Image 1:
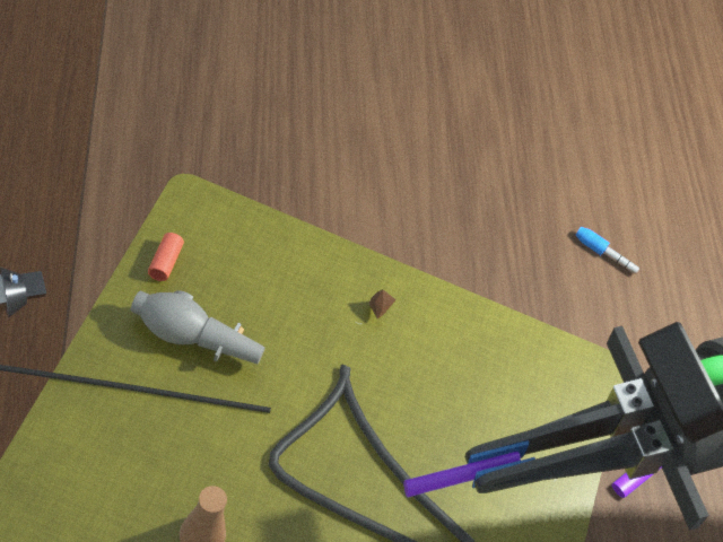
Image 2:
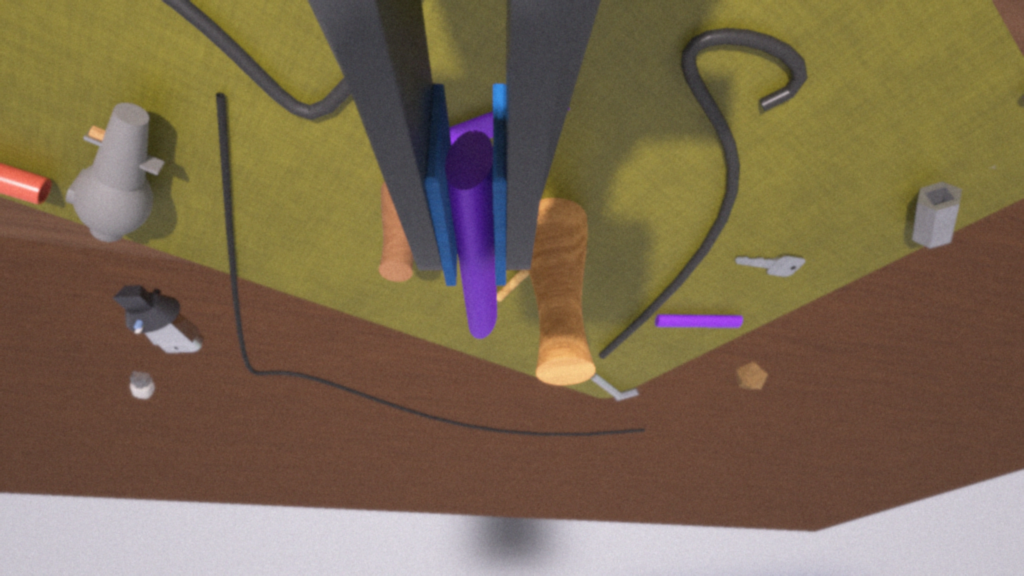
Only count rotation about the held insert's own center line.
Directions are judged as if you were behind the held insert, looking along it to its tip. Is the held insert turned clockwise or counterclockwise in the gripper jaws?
Clockwise

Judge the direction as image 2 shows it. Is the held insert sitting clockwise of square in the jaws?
Yes

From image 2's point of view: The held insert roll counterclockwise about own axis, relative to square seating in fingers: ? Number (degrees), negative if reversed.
-11

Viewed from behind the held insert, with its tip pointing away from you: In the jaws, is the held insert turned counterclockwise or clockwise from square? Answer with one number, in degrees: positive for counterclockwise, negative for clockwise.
-11
